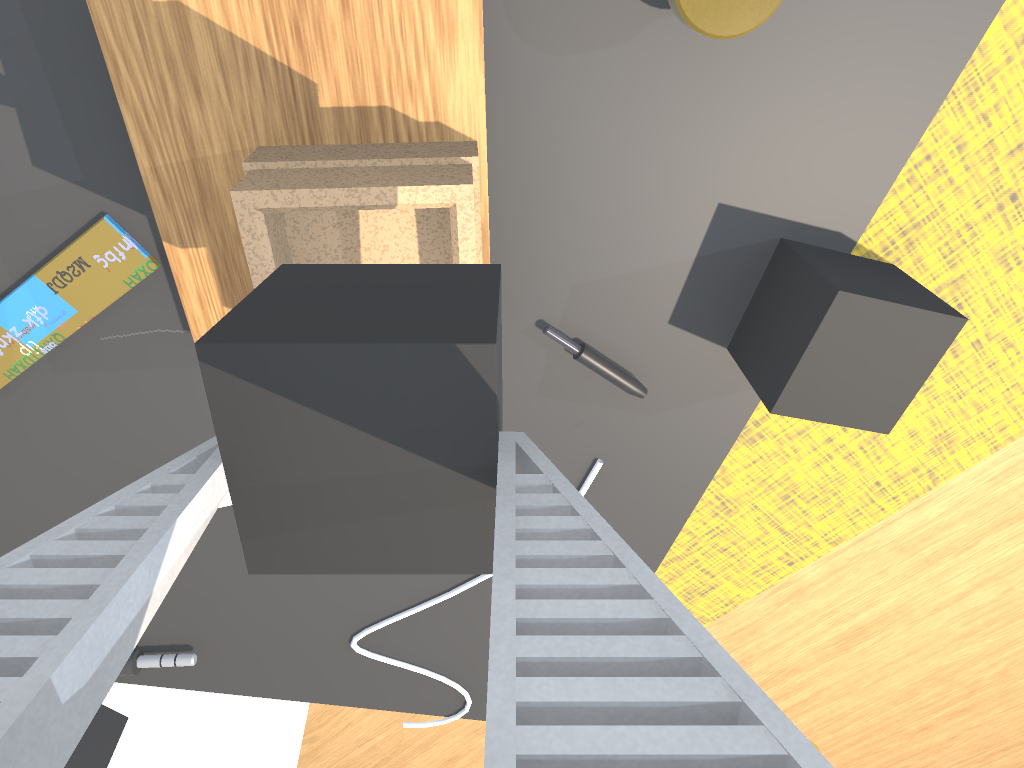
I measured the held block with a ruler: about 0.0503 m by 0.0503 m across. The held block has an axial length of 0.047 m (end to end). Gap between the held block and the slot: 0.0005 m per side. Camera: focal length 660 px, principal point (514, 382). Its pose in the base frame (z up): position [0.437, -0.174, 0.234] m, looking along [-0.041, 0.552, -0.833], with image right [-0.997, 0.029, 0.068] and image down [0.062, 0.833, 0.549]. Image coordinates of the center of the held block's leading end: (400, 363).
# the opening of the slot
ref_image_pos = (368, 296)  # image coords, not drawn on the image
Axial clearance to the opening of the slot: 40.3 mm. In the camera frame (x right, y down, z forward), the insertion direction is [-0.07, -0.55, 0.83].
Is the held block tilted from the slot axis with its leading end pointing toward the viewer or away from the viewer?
away
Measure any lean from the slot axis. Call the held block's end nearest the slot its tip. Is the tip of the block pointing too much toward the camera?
No
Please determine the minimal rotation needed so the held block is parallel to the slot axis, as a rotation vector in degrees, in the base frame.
[-7, -4, 0]
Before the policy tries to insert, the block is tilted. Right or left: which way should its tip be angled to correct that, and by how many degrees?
Left, 5.7 degrees
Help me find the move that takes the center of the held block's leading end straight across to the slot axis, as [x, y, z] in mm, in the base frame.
[12.6, 0.8, 0.0]
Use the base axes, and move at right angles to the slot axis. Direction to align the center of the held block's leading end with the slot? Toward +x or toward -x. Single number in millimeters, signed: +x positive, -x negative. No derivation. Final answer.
12.6
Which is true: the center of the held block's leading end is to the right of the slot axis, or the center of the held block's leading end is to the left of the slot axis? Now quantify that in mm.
11.8 mm right
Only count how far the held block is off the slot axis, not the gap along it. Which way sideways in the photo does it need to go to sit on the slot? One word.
left
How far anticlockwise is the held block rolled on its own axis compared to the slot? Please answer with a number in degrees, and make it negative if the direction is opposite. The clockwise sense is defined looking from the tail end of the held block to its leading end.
-0.7
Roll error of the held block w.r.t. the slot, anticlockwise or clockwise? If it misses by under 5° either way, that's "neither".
neither
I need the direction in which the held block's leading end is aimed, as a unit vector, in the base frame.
[-0.06, 0.12, -0.99]
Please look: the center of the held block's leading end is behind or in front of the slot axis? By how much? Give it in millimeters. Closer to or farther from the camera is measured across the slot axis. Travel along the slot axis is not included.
4.6 mm in front
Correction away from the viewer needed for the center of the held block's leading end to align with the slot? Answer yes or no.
yes
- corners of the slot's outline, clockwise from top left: (261, 215), (449, 209), (459, 366), (297, 373)
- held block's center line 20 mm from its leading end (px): (386, 401)
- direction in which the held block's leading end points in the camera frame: [0.00, -0.45, 0.89]
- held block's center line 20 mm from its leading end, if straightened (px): (393, 410)
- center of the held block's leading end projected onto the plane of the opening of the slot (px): (410, 292)
